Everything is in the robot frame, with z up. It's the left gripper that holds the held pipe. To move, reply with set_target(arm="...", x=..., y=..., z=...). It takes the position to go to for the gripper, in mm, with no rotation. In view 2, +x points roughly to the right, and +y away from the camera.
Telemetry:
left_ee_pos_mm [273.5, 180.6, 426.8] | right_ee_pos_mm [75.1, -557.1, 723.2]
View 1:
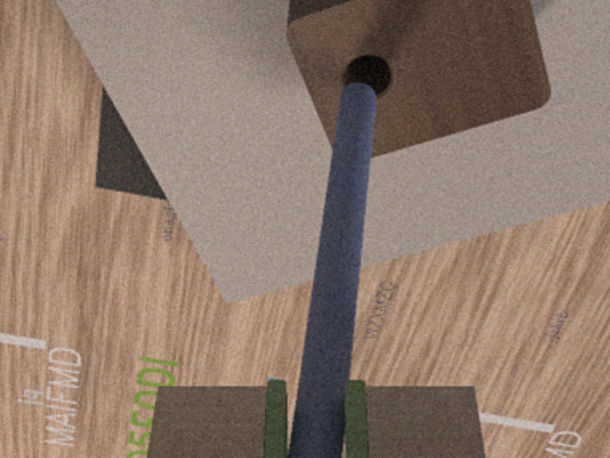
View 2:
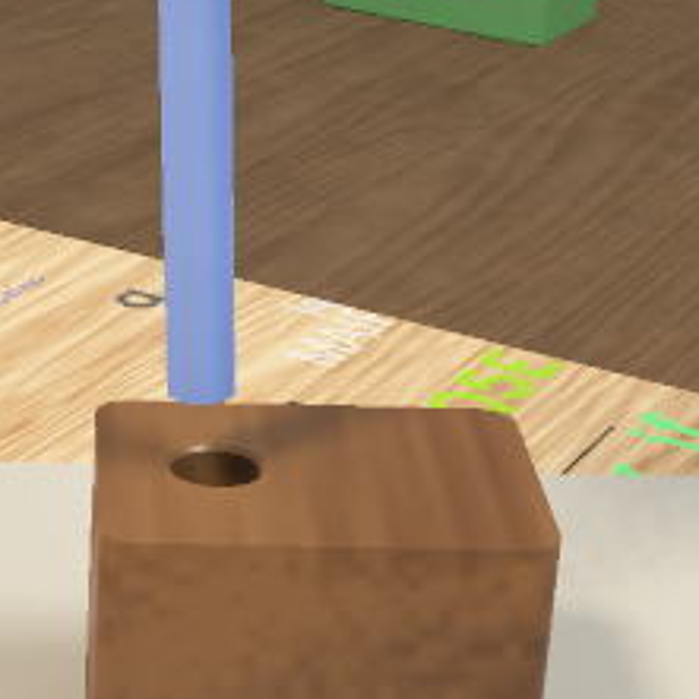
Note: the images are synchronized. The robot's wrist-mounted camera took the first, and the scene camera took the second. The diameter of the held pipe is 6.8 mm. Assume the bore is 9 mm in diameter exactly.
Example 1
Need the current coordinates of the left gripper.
[273.5, 180.6, 426.8]
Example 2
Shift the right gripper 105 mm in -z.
set_target(arm="right", x=75.1, y=-557.1, z=618.2)
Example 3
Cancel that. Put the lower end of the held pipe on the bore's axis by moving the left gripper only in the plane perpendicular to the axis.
set_target(arm="left", x=275.4, y=180.1, z=426.8)
